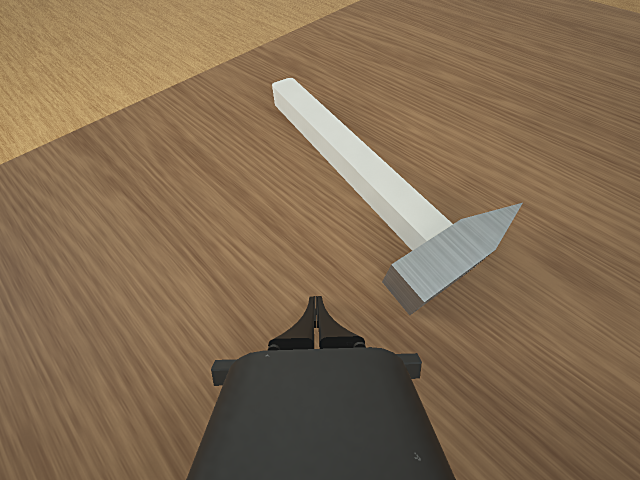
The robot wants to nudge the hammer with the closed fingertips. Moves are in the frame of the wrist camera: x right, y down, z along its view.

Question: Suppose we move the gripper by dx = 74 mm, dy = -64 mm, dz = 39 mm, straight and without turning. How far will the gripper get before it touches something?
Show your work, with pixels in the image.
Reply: Path of the gripper's tip: (315, 299) to (412, 204)
Height above the table: 6 mm to 6 mm
After 49 mm, a finger hits the hammer at (391, 264).
Answer: About 49 mm

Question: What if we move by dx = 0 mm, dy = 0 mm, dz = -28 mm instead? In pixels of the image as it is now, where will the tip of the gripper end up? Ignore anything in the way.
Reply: (314, 310)

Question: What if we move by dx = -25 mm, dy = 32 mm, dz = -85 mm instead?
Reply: (229, 468)
